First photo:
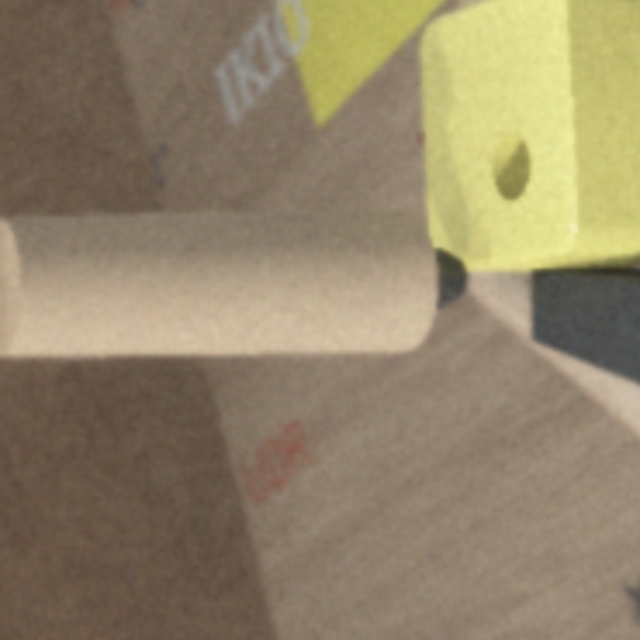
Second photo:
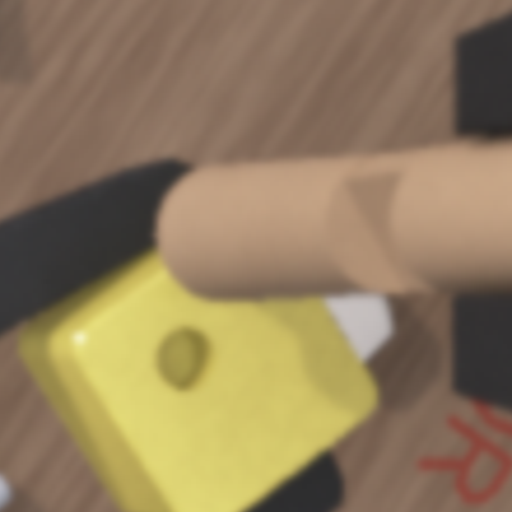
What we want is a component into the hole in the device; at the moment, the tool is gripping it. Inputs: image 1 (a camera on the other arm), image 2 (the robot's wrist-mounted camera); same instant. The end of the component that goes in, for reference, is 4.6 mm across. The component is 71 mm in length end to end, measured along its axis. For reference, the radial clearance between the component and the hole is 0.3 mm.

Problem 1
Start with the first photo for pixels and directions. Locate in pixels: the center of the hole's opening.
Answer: [511, 166]
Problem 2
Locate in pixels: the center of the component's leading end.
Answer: [457, 278]
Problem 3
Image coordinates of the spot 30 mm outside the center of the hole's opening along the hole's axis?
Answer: [126, 159]
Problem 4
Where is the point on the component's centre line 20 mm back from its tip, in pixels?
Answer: [213, 282]
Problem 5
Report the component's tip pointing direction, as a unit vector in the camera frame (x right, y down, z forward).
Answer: [0.90, 0.00, 0.44]
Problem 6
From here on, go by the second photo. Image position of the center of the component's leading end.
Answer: [200, 235]
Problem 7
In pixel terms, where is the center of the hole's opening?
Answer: [185, 358]
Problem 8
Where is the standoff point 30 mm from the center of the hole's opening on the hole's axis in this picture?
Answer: [340, 371]
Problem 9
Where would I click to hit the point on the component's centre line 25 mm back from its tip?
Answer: [326, 227]
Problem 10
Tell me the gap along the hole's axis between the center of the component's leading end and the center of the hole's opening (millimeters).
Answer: 1.4
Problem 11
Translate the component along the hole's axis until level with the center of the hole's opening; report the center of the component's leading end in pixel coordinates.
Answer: [193, 236]
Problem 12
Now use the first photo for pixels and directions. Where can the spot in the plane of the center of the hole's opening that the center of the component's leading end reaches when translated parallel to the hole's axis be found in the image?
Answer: [473, 278]
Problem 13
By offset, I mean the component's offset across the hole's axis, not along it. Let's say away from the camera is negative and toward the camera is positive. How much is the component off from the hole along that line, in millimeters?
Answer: -5.3 mm
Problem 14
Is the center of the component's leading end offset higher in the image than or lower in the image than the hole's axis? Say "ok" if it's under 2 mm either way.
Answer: Lower
